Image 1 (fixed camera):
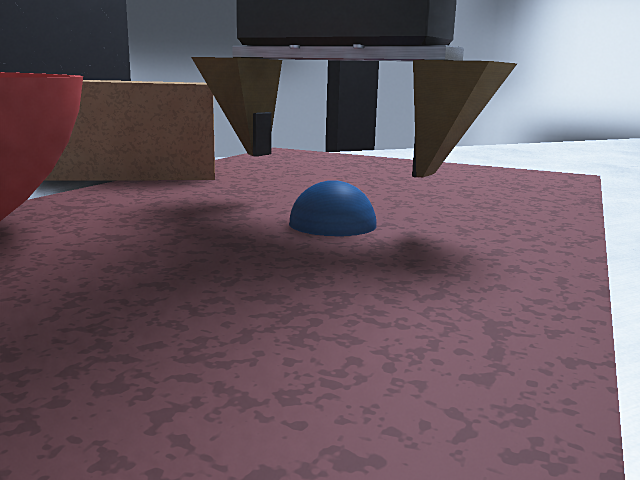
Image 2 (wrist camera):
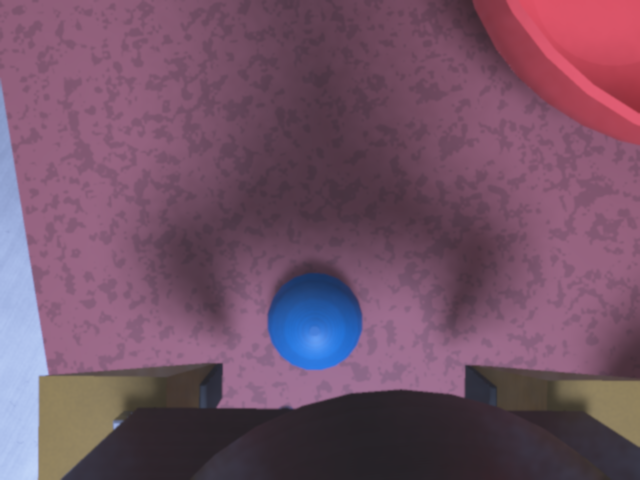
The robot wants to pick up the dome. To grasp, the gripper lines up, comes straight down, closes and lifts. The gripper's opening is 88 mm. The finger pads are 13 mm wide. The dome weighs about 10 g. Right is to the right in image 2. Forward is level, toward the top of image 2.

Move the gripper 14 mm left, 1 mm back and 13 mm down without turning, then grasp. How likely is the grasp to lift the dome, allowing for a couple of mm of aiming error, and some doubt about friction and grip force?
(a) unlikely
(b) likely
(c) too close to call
a

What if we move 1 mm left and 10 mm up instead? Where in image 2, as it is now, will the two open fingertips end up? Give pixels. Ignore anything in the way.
[212, 390] and [471, 392]

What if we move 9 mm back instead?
[222, 404] and [464, 406]

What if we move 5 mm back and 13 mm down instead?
[230, 382] and [451, 384]
